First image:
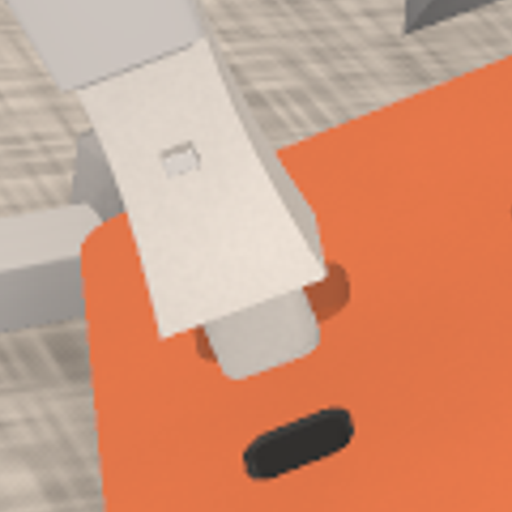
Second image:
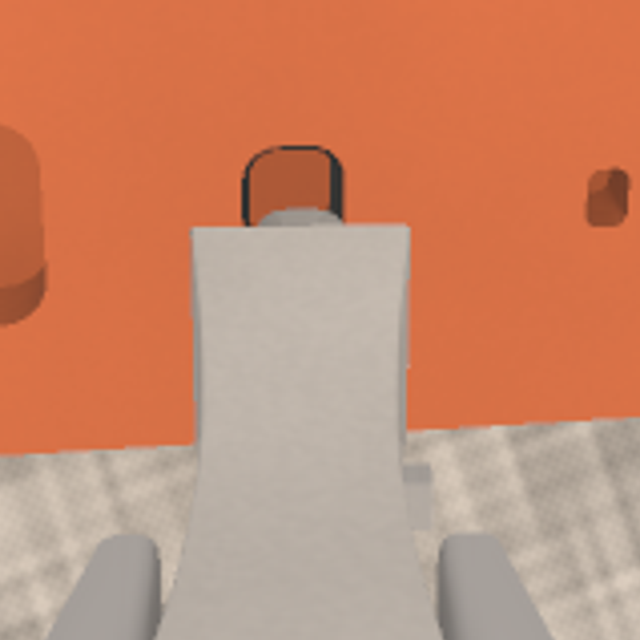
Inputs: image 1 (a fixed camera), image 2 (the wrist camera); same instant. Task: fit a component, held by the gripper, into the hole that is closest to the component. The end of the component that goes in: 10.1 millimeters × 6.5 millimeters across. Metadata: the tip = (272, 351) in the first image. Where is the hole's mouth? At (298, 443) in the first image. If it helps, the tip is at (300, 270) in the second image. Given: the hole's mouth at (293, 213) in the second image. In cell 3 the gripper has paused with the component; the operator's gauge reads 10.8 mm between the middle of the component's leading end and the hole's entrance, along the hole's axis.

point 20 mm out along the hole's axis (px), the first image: (221, 286)
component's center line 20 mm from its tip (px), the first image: (197, 178)

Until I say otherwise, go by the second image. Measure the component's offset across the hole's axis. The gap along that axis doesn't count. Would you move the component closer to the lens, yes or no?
No

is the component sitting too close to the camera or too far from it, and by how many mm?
too close to the camera, 1.6 mm

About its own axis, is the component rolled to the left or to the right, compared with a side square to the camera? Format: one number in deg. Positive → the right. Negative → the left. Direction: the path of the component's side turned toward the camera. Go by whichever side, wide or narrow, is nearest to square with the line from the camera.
-0.2
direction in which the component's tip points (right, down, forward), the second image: [-0.02, -0.32, 0.95]
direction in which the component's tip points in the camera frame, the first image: [0.36, 0.86, 0.36]
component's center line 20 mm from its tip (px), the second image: (300, 441)

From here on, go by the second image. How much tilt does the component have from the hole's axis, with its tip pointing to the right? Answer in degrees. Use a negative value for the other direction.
+4.8
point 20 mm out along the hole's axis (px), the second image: (318, 365)

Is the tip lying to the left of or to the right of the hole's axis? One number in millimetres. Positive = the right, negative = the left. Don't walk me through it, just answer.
-0.1

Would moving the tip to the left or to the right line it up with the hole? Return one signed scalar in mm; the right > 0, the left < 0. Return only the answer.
+0.1
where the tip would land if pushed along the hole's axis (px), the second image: (288, 195)

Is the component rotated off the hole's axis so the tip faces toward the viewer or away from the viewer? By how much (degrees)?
2.3 deg away
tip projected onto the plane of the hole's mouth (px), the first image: (312, 435)
